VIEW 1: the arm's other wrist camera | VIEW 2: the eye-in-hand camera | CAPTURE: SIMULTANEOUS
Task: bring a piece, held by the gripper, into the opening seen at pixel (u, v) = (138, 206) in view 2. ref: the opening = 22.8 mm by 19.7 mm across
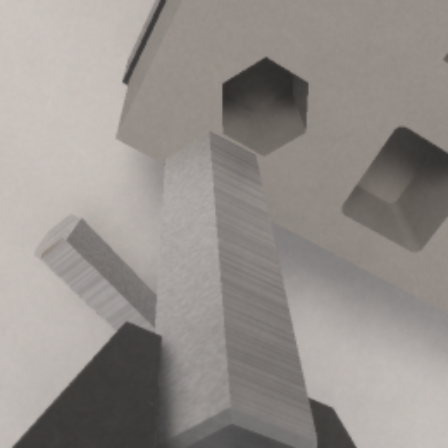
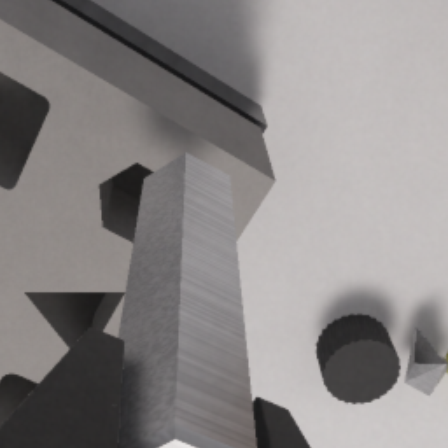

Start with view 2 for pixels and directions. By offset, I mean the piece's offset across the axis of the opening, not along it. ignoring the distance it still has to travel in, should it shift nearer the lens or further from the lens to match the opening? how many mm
further from the lens, 10.5 mm
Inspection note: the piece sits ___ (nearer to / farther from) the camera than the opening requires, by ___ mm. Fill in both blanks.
Nearer to, 10.5 mm
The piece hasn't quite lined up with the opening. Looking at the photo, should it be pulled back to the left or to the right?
It should be pulled back to the left.
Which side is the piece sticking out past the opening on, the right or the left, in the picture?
right
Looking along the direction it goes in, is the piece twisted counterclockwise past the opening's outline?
Yes.
